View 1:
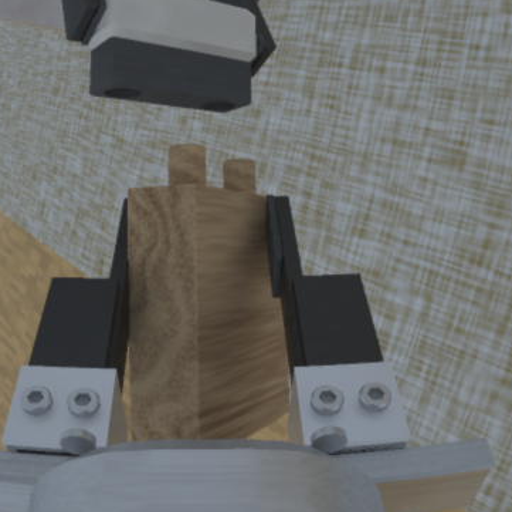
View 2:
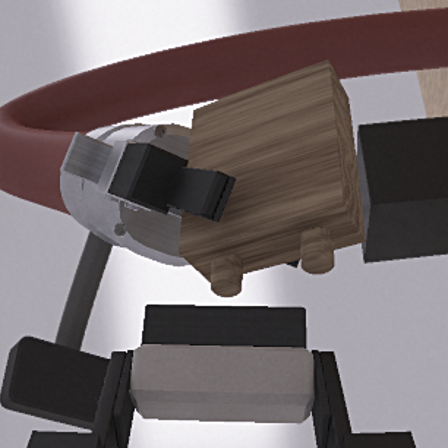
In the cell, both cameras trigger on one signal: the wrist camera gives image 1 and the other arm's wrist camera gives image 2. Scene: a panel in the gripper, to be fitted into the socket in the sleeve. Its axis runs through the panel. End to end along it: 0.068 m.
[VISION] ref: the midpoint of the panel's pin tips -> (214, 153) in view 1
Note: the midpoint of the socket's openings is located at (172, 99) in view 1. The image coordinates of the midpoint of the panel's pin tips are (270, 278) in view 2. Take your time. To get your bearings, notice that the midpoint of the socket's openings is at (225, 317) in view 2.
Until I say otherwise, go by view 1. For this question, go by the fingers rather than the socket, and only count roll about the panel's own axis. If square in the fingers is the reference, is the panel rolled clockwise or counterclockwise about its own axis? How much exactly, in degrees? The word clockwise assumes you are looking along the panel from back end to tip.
counterclockwise, 28.8°

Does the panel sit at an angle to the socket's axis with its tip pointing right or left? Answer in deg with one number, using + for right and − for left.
0.0

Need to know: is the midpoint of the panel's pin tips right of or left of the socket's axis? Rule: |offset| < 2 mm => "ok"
right

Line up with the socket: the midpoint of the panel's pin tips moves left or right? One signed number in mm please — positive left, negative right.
10

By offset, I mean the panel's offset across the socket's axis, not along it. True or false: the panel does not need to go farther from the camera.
True

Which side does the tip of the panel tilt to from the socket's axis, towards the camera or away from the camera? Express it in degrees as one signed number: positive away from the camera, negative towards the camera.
0.0

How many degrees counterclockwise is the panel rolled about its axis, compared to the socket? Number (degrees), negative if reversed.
-27.5

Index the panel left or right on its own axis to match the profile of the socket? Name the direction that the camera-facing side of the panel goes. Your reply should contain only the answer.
left
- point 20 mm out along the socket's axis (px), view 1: (173, 183)
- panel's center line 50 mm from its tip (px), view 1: (217, 360)
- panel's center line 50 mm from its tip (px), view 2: (270, 141)
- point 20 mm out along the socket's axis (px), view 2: (228, 251)
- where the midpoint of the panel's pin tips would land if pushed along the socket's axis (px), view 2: (270, 320)
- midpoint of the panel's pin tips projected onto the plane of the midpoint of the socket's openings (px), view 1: (214, 104)
